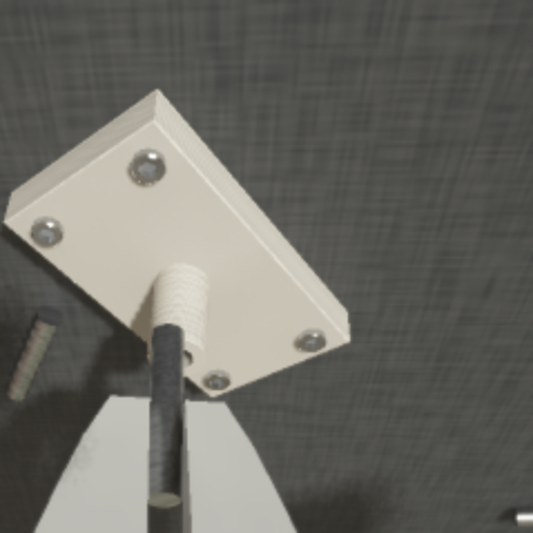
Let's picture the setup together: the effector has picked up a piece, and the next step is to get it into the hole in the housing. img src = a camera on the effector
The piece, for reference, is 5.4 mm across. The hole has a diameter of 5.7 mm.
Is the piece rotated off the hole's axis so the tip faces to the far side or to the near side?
Near side

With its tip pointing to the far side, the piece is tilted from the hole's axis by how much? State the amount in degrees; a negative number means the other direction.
-5

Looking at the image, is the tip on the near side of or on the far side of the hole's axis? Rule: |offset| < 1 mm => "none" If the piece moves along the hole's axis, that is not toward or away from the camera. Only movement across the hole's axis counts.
Near side
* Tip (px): (168, 333)
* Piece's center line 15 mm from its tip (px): (165, 412)
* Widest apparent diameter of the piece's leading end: 32 px
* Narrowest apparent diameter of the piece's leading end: 19 px
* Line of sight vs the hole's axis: 51°
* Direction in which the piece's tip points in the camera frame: [0.04, -0.88, 0.48]
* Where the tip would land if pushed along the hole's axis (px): (168, 331)
